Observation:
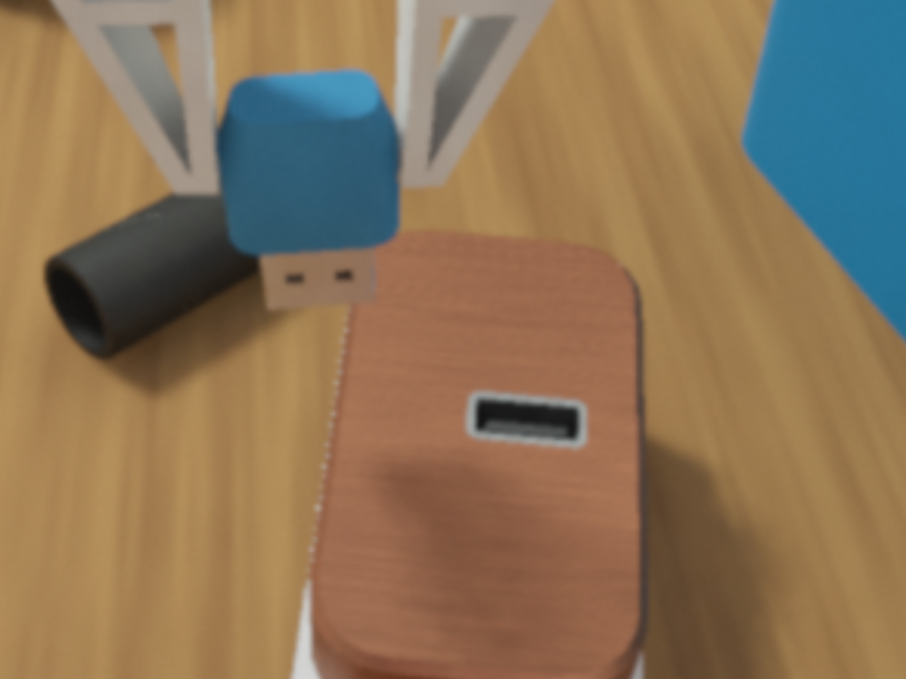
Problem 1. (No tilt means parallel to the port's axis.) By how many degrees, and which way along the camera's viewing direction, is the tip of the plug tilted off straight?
5° away from the camera

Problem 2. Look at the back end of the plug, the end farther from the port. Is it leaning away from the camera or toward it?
Toward it

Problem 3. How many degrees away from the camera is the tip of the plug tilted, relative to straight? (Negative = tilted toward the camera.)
5°

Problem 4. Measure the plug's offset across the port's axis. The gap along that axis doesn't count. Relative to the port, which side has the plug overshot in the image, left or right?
Left

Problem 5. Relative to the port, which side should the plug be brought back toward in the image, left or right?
Right

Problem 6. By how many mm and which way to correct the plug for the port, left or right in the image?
25 mm right

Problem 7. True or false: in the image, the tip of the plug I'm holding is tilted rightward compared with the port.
True

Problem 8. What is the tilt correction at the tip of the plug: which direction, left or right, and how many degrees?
Left, 2°

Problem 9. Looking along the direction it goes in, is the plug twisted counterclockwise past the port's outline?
Yes.

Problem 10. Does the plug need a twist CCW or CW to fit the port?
It needs a 10° twist CW.

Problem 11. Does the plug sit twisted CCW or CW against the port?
It sits twisted 10° CCW.
